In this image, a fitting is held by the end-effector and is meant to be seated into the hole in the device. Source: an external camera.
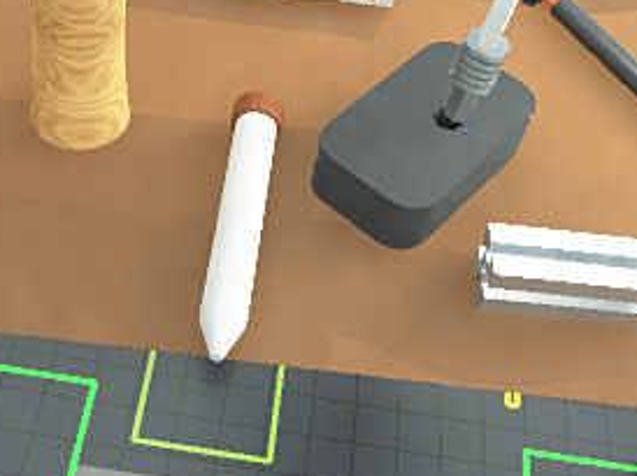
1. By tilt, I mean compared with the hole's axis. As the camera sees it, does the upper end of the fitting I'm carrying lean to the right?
Yes

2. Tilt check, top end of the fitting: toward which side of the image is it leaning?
Right

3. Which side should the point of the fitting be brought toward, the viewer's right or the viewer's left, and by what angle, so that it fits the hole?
The viewer's right, 4°

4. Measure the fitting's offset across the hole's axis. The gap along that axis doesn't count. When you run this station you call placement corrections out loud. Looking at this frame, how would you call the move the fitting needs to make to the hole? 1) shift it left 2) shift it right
1

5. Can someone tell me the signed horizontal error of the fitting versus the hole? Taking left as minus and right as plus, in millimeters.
+2 mm

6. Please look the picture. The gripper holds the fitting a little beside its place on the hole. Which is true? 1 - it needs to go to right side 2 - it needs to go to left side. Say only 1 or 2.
2

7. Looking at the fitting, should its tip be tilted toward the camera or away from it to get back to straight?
away

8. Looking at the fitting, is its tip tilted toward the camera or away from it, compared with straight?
toward
